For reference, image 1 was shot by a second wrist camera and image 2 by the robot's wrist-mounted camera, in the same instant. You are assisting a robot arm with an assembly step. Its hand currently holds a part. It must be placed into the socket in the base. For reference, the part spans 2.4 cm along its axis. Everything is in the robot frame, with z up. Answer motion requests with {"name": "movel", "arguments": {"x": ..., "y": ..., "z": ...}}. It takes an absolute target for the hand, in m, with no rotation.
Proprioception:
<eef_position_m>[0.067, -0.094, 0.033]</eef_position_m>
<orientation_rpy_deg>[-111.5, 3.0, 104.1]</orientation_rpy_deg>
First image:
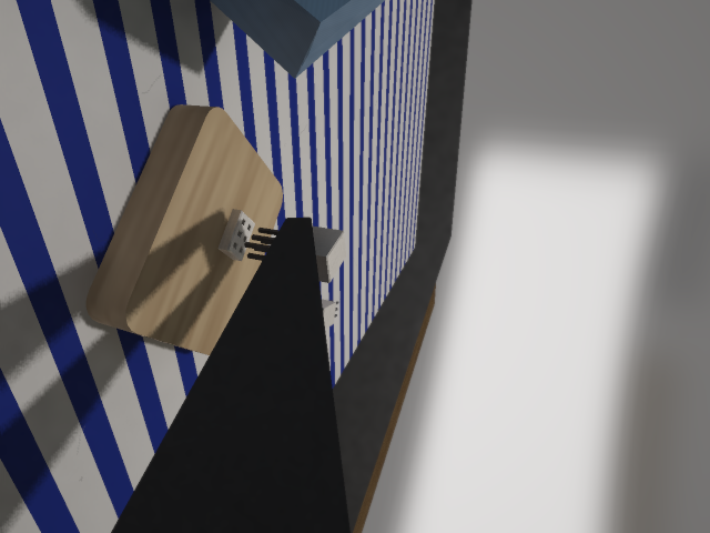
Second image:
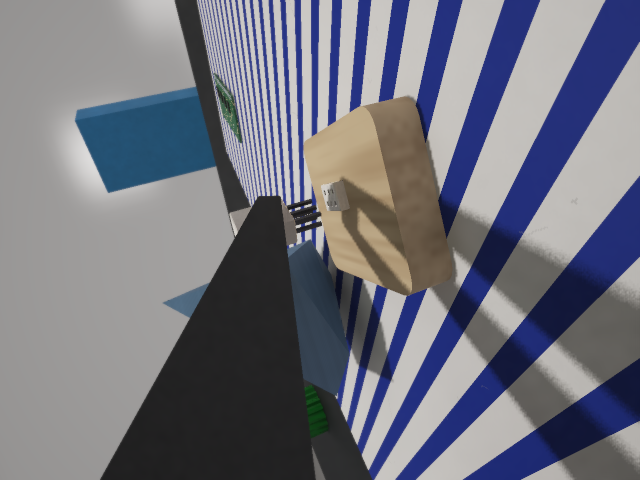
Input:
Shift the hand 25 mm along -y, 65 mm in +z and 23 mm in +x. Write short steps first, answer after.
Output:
Now at [0.067, -0.094, 0.033]
Move by [0.023, -0.025, 0.065]
x: 0.067 + 0.023 = 0.090
y: -0.094 - 0.025 = -0.119
z: 0.033 + 0.065 = 0.098
Answer: {"name": "movel", "arguments": {"x": 0.090, "y": -0.119, "z": 0.098}}

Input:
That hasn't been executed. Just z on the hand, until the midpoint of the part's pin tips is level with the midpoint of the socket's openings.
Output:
{"name": "movel", "arguments": {"x": 0.067, "y": -0.094, "z": 0.027}}
